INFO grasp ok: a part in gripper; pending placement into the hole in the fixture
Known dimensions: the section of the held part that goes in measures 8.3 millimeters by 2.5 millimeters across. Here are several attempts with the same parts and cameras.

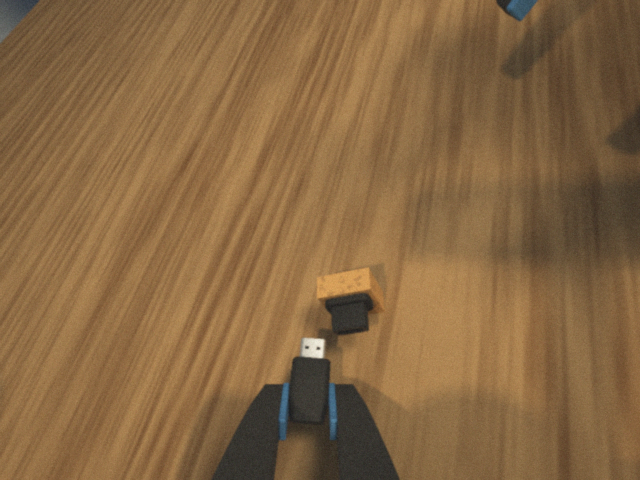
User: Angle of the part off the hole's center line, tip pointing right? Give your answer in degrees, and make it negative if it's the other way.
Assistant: 5
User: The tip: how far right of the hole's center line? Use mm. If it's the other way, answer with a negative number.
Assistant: -12.1
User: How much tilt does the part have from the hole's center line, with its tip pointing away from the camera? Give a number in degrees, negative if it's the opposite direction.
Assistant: -1
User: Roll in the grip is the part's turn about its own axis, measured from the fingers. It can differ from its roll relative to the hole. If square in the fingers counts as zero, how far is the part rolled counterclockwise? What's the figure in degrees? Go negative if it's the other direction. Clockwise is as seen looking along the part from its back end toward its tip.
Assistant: 0

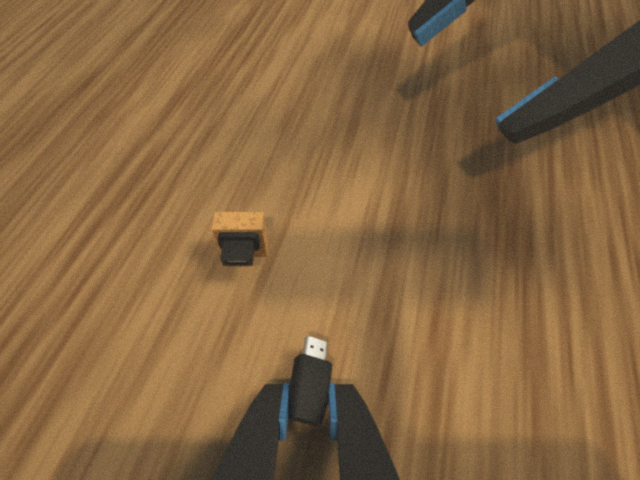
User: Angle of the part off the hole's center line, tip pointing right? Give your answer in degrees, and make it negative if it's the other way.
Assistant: 8
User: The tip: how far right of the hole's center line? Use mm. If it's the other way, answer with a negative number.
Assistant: 29.0
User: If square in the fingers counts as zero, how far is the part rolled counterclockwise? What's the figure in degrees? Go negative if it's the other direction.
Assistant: -27

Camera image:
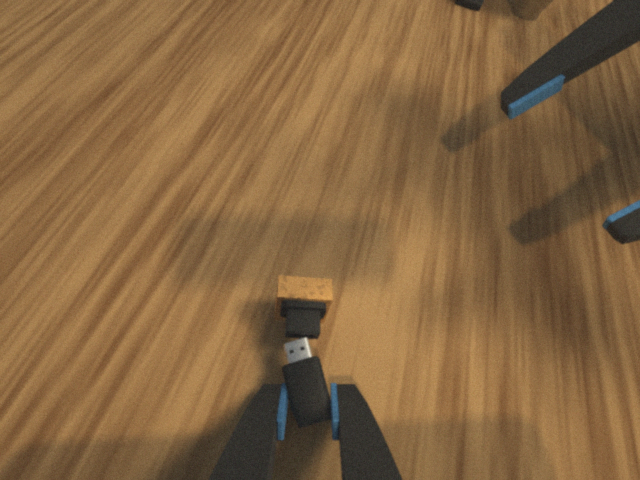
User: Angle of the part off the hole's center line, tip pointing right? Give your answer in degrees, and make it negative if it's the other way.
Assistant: -15
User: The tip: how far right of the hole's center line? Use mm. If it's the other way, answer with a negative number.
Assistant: -2.3
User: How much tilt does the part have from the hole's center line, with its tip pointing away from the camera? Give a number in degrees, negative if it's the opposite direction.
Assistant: -7
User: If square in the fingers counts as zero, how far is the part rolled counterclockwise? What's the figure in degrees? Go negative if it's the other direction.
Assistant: 8

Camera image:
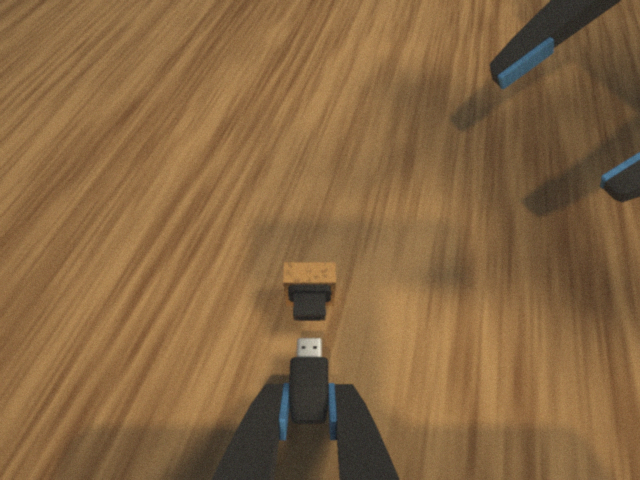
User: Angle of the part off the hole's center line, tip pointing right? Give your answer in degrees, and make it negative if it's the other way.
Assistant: 0
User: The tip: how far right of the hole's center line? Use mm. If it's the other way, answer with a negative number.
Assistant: 0.0
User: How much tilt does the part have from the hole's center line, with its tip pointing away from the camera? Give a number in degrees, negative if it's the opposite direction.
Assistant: 0
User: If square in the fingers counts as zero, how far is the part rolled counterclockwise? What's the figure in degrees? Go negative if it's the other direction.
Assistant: 0

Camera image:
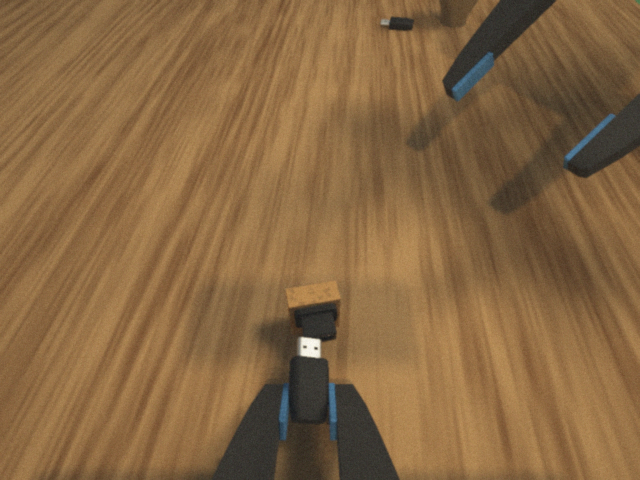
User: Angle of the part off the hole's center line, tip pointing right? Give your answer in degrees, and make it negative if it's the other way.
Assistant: 11
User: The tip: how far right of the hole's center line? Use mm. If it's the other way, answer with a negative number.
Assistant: -3.8
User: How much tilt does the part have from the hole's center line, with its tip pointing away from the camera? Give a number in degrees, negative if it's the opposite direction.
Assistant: -7
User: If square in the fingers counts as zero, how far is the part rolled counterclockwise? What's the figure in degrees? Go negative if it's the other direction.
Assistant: -19

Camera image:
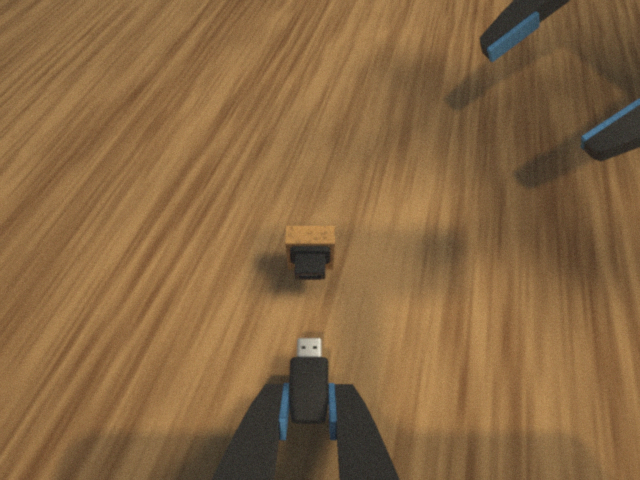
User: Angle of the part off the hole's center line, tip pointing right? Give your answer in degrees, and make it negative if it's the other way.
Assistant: 0
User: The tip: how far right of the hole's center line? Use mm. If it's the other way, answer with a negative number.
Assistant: 0.0
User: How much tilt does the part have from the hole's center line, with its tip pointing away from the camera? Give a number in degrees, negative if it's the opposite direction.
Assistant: 0
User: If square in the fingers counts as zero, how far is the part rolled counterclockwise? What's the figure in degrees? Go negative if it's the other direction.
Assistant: 0

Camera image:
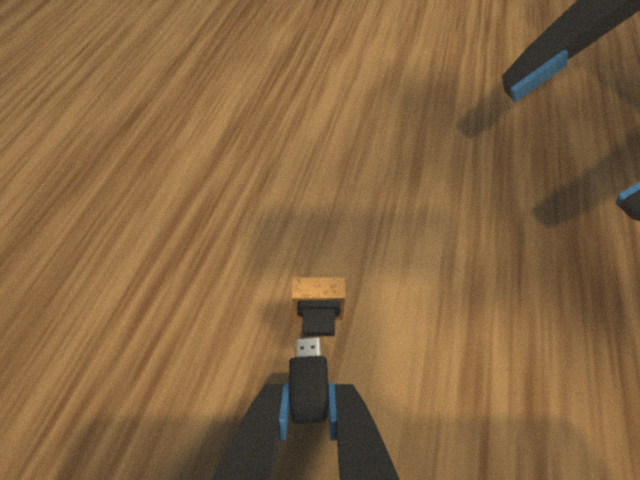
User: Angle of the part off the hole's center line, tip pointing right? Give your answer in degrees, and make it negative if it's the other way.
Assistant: -2
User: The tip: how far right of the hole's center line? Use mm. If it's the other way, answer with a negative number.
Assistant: -3.6
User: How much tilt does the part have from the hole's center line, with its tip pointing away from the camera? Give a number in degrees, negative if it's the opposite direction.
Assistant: 2
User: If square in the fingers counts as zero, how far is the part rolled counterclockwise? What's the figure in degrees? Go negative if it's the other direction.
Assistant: 5

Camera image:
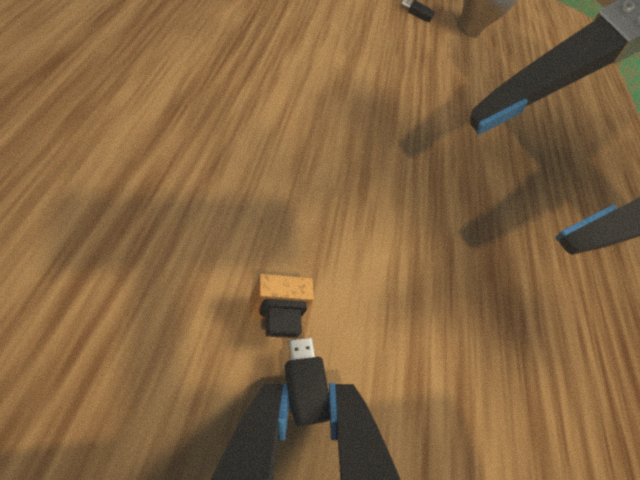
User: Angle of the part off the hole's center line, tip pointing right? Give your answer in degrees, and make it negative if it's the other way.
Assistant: -6
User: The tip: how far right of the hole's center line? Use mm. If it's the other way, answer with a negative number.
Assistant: 5.2
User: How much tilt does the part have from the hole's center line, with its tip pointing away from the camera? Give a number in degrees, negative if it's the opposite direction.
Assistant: -2
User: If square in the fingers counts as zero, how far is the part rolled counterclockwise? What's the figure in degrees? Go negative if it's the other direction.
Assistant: -10
